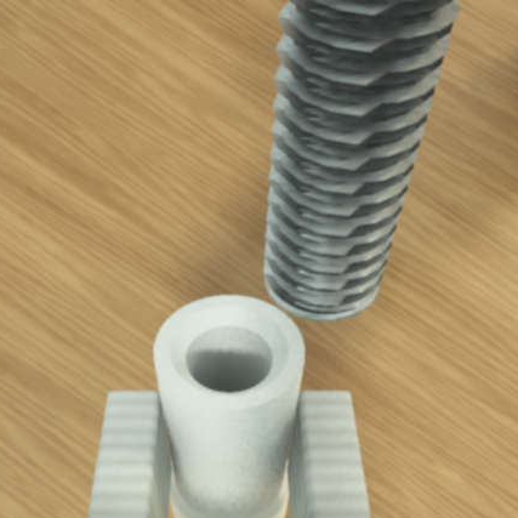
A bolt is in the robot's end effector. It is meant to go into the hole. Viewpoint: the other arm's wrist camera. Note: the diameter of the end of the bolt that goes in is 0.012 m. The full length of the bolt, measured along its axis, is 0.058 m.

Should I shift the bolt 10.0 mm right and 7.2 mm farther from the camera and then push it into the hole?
No. That move goes the wrong way. Move the bolt 10.0 mm left and 7.2 mm farther from the camera. Then guide it straight in.
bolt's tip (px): (320, 283)
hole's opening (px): (229, 348)
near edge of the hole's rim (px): (224, 383)
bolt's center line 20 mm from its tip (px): (357, 69)
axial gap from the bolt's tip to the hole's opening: 19.1 mm
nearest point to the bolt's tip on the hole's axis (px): (229, 231)
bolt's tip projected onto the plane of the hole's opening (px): (300, 395)
